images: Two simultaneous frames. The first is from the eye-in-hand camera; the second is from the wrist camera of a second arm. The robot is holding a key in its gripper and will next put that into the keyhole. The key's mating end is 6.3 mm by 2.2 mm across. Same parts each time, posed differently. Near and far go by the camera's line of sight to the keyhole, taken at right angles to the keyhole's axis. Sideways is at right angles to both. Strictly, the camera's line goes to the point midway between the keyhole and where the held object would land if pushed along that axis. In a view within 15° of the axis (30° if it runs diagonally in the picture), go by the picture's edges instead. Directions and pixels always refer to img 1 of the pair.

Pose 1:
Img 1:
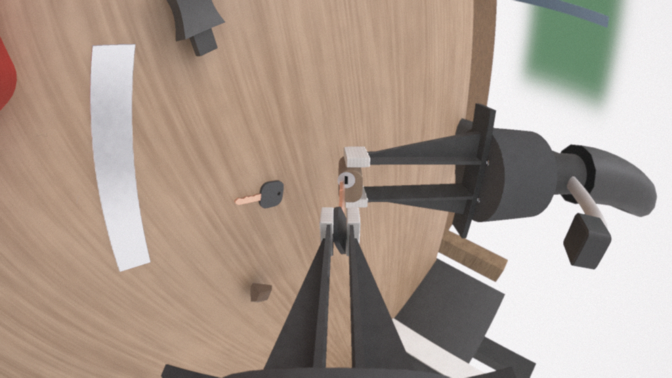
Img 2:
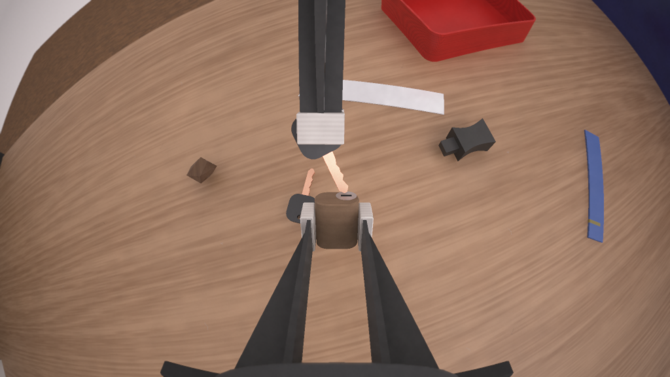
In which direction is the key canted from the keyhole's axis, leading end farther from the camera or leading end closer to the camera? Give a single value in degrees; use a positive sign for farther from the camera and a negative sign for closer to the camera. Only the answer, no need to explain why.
-24

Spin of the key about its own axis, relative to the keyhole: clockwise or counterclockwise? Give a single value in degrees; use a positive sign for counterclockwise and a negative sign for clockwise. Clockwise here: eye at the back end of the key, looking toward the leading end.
15
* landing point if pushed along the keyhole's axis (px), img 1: [342, 180]
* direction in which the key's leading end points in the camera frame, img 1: [0.03, -0.79, 0.62]

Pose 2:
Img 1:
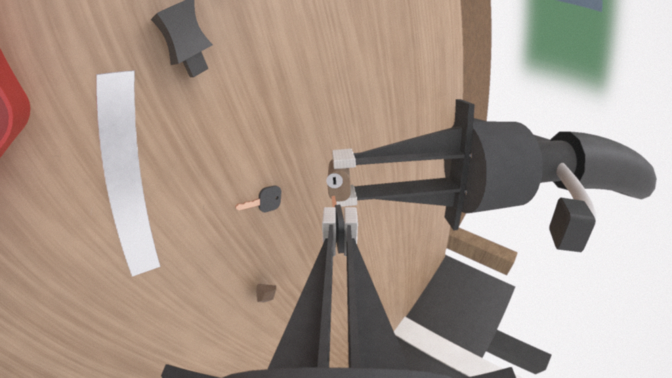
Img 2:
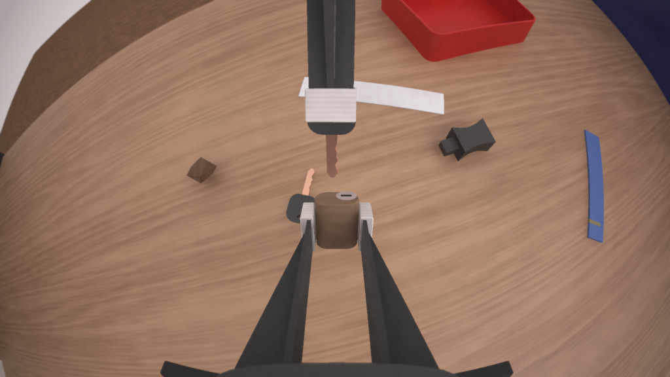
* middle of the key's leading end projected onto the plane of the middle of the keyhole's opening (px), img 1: [333, 190]
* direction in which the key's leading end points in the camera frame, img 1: [-0.11, -0.46, 0.88]

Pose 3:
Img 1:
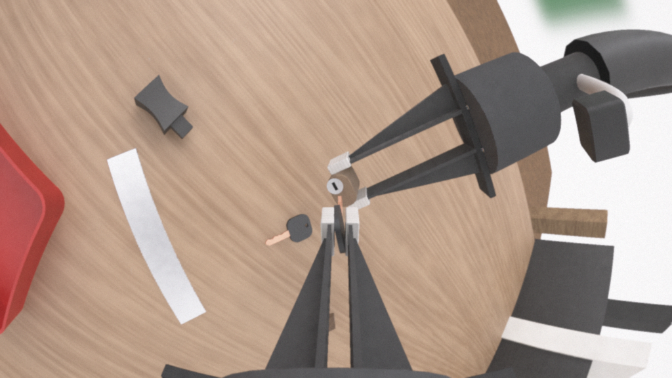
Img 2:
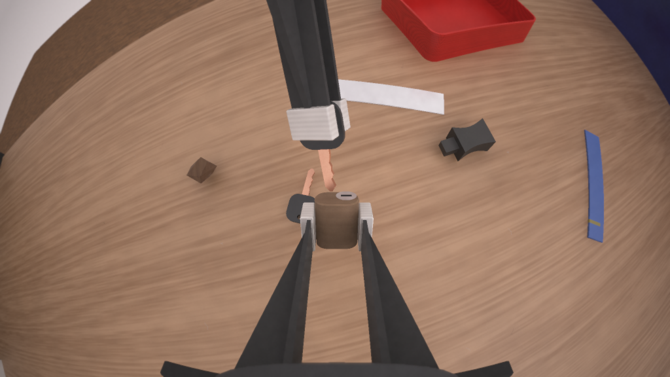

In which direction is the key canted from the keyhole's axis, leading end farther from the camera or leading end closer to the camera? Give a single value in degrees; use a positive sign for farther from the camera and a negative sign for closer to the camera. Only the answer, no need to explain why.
-3
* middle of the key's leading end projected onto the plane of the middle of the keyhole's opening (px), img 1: [340, 195]
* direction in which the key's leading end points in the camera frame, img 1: [0.01, -0.45, 0.89]

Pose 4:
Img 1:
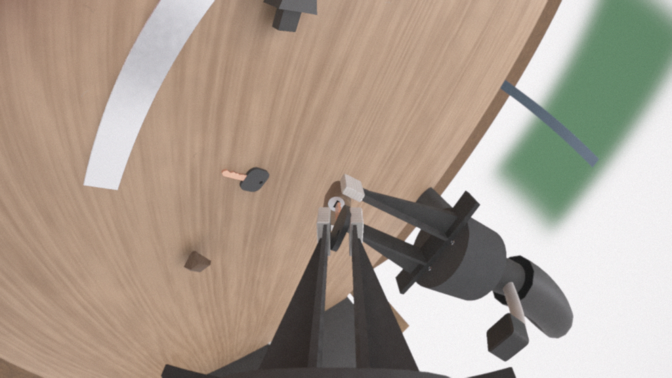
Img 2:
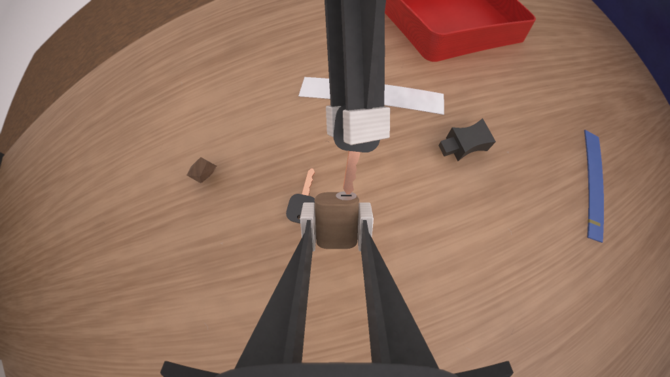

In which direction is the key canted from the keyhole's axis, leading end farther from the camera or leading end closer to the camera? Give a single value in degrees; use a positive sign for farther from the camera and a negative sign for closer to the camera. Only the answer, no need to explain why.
7
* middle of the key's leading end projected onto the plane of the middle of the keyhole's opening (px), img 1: [337, 203]
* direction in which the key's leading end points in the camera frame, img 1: [-0.04, -0.30, 0.95]
